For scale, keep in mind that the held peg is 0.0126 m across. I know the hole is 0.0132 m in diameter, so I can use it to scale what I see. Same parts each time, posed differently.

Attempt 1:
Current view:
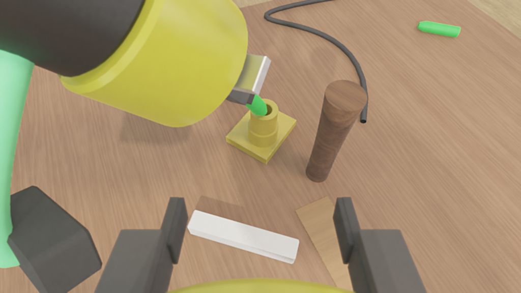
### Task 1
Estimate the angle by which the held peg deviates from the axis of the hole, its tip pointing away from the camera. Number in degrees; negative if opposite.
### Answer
11

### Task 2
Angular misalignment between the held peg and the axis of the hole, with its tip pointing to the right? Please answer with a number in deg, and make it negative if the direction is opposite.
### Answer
28

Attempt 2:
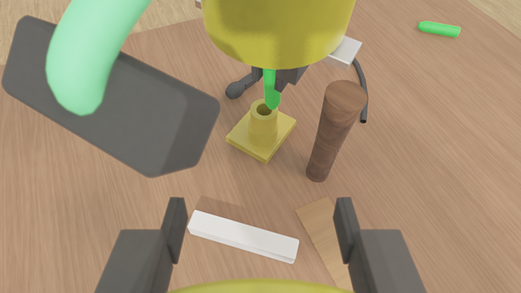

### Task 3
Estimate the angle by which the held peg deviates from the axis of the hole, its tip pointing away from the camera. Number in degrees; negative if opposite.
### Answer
4

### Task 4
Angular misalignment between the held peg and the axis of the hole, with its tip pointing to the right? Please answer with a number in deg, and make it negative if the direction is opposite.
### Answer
4
